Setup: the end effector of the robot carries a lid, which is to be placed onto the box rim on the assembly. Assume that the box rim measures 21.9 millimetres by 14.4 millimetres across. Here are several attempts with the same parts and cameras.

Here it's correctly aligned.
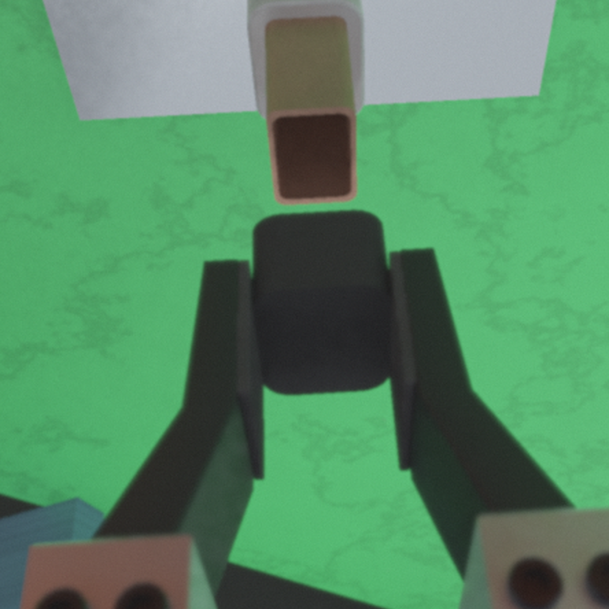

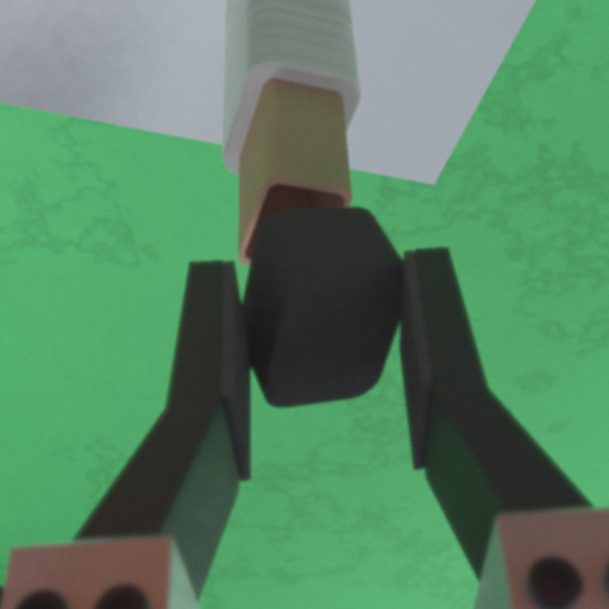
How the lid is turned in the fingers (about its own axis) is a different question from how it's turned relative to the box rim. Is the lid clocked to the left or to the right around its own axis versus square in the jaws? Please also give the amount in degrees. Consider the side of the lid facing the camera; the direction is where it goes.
right, 15 degrees

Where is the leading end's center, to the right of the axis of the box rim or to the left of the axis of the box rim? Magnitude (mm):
right, 1.4 mm

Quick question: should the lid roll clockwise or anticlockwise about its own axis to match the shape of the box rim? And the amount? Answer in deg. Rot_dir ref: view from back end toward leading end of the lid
clockwise, 3 degrees

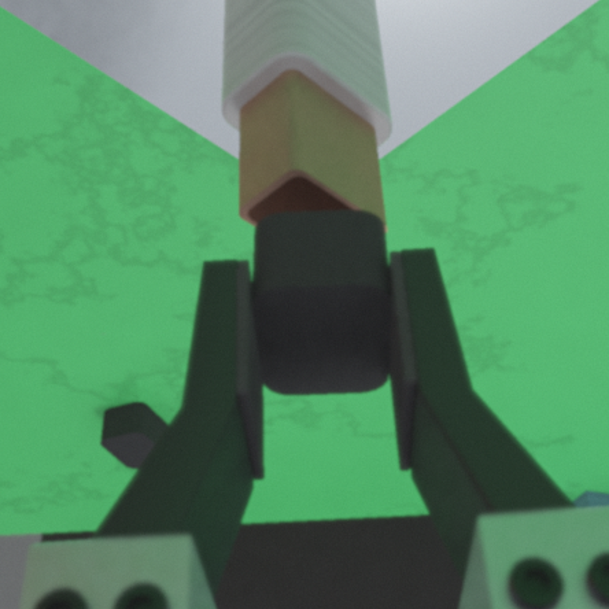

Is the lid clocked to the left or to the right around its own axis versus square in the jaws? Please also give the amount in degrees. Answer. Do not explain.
0 degrees

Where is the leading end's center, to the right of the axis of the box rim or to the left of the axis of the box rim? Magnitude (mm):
right, 0.8 mm

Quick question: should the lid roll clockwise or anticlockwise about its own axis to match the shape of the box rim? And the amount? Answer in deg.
anticlockwise, 43 degrees

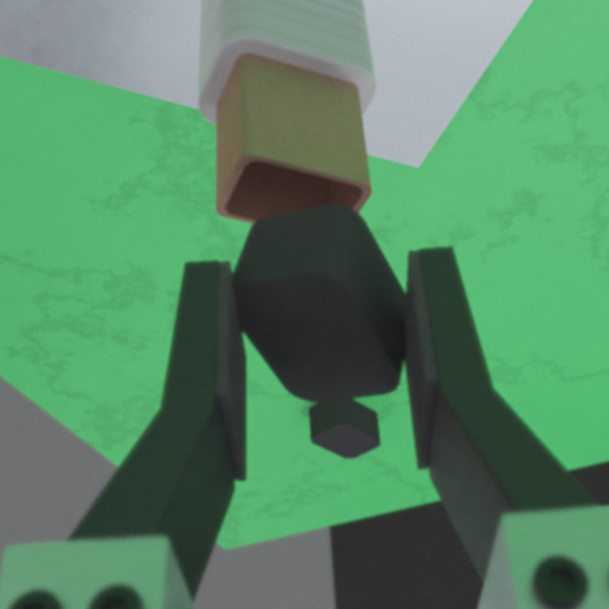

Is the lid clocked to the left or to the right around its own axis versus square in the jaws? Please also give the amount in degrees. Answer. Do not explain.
left, 24 degrees

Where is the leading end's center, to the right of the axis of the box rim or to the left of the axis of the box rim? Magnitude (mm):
right, 5.2 mm

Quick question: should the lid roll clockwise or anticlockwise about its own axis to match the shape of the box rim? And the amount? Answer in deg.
anticlockwise, 41 degrees

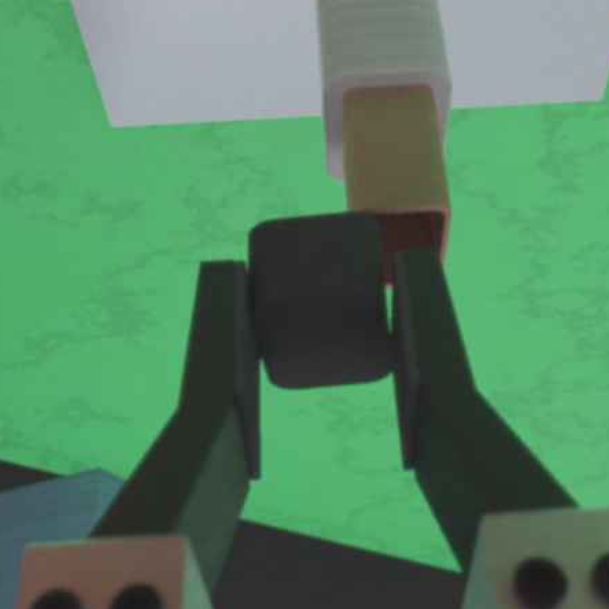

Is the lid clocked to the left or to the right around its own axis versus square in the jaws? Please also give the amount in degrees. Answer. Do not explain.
left, 4 degrees

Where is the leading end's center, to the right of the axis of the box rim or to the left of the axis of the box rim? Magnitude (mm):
left, 12.3 mm

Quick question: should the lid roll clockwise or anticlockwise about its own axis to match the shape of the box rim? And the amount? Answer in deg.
clockwise, 4 degrees

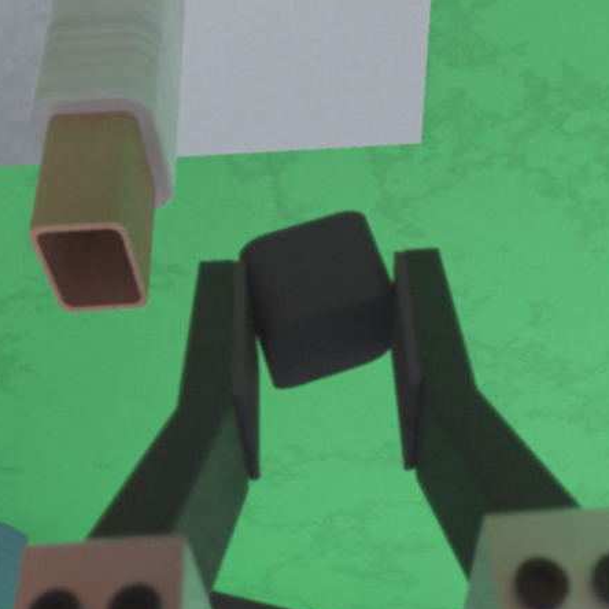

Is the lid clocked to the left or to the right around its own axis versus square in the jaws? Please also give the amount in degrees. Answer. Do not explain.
right, 2 degrees

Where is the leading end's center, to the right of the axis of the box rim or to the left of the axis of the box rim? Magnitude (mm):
right, 31.9 mm

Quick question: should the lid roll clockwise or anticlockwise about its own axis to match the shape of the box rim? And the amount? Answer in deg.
0 degrees

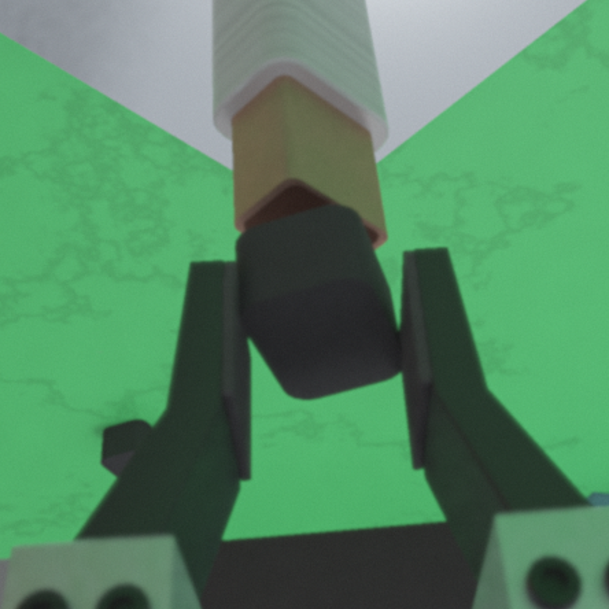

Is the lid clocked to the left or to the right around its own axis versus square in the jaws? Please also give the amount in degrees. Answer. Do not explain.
left, 15 degrees

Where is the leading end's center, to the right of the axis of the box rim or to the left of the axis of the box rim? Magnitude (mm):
0.0 mm

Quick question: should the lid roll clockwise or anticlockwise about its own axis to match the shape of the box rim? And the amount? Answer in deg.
anticlockwise, 29 degrees
